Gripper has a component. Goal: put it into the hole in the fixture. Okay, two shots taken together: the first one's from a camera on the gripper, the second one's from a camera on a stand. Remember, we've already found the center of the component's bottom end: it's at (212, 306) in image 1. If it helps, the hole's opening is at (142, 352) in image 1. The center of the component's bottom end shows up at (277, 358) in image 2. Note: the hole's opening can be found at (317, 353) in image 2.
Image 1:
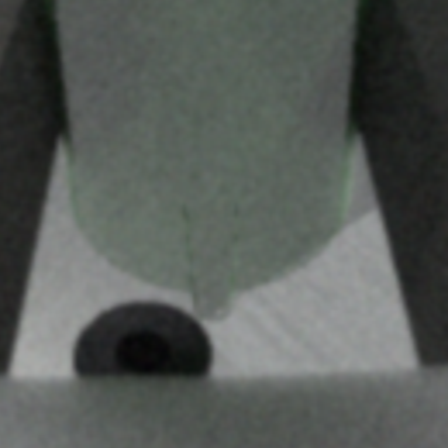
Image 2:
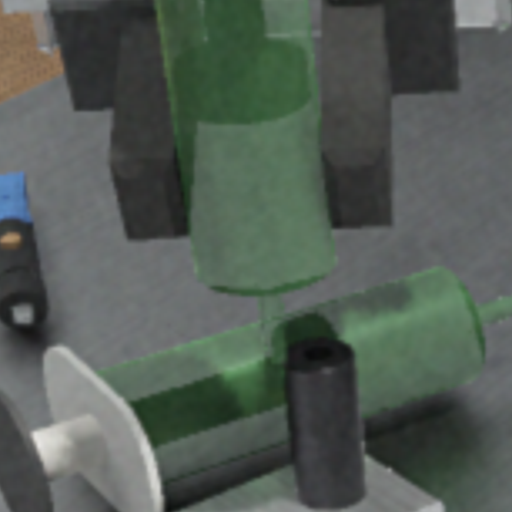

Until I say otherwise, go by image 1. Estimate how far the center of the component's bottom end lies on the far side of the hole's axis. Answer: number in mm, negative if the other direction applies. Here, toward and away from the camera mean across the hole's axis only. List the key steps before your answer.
Image 1: tip at (212, 306), hole at (142, 352)
Image 2: tip at (277, 358), hole at (317, 353)
Let g be the gap along the axis, d the offset away from image 1's camera, and s the offset to the right in image 1
s ≈ 6.2 mm
In image 1 it looks 3.2 mm out along the axis: 0.57 g + 0.82 d - 0.04 s = 3.2
In image 2 it looks -0.2 mm out along the axis: 0.89 g - 0.45 d + 0.01 s = -0.2
Solving: g = 1.4 mm, d = 3.3 mm
So: 3.3
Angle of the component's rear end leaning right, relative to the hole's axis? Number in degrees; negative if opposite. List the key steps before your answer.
Tip at (212, 306)
30 mm back along its center line: (207, 41)
If it were straight, that would be at (203, 40)
The difference has a component of 4.5 px right
At about 14.72 px/mm, that's 4.5 / 14.72 = 0.3 mm
Its rear end leans asin(0.3 / 30) = 1° that way, so its tip points left
So: 1
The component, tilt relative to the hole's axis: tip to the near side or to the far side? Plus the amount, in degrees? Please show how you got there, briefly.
If it were straight, the component would be seen about 37° from end-on
It's seen about 37° from end-on
Its rear end leans 37 - 37 = 0°
So: 0°
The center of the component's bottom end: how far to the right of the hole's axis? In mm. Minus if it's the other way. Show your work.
Tip at (212, 306), hole at (142, 352)
Gap along the axis ≈ 1.4 mm
Pushed straight in, it lands at (213, 316)
Its miss has a component of 73.6 px right
Scale that way ≈ 11.9 px/mm
Offset = 73.6 / 11.9 = 6.2 mm
So: 6.2
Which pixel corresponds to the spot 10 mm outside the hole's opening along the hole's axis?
(134, 279)
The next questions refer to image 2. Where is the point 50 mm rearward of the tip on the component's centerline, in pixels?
(237, 46)
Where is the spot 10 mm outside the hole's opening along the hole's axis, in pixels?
(311, 296)
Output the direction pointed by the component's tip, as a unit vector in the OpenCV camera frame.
[0.02, 0.83, 0.55]
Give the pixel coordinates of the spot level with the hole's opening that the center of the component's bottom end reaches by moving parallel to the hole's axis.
(278, 366)
